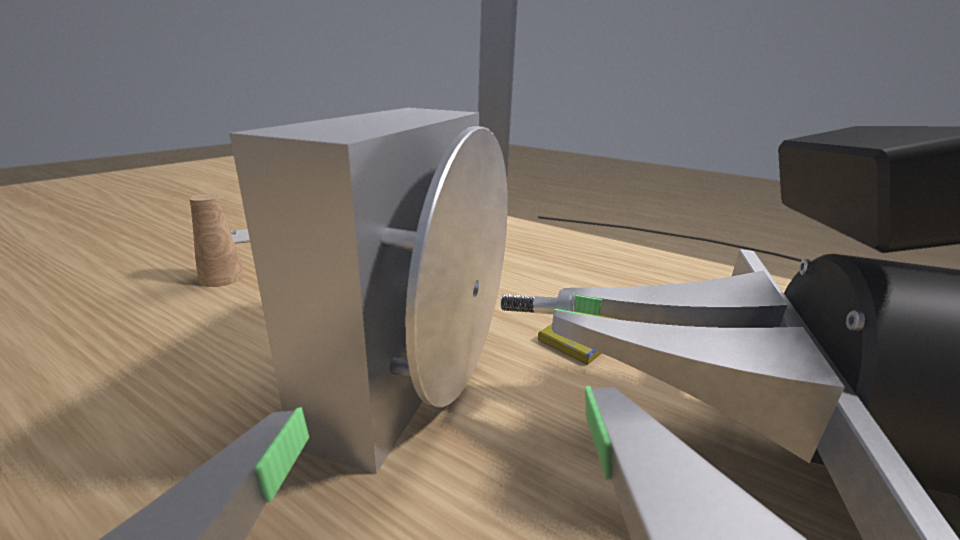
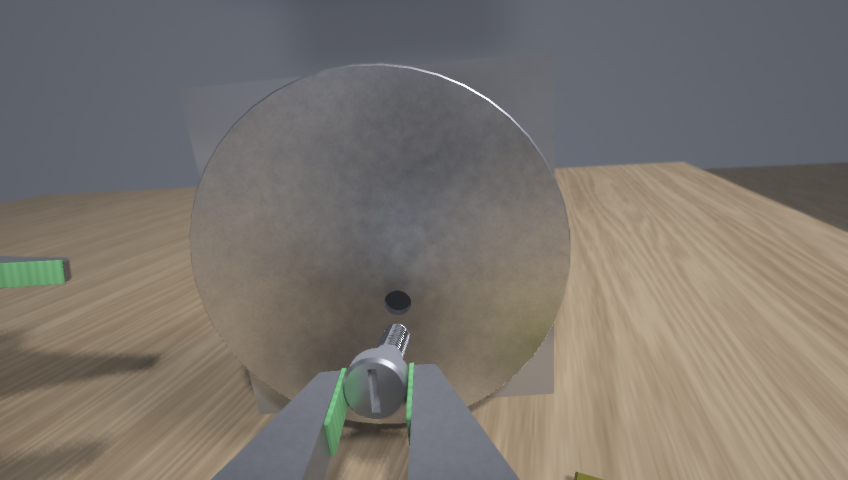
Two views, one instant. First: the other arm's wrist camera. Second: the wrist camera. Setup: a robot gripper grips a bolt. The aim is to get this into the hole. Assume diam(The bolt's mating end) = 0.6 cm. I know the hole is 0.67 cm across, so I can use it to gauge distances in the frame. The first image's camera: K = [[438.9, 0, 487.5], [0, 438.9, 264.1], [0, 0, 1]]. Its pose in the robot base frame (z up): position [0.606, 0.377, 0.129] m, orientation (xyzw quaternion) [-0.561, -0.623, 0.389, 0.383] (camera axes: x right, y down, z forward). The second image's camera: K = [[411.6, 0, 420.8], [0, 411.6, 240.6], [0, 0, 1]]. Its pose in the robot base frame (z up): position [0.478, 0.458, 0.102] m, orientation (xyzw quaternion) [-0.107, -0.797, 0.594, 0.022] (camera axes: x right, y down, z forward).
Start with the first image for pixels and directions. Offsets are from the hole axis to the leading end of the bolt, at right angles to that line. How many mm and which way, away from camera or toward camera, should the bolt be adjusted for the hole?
1.7 mm toward the camera.

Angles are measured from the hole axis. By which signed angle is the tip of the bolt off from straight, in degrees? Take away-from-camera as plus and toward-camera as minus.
+8°

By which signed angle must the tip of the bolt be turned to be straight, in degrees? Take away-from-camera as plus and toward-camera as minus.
-8°

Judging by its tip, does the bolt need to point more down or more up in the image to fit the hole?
up

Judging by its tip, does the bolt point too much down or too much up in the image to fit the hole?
down
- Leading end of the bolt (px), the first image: (502, 302)
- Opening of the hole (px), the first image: (476, 289)
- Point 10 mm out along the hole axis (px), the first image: (503, 294)
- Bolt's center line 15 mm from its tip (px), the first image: (544, 305)
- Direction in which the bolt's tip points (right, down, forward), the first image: [-0.93, -0.04, 0.36]
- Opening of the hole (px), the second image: (397, 302)
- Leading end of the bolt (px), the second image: (396, 335)
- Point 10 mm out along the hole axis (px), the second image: (394, 322)
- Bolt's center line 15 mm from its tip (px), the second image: (384, 365)
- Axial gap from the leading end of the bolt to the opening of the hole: 9.9 mm
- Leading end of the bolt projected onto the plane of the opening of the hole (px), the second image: (399, 315)
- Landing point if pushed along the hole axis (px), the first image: (475, 297)
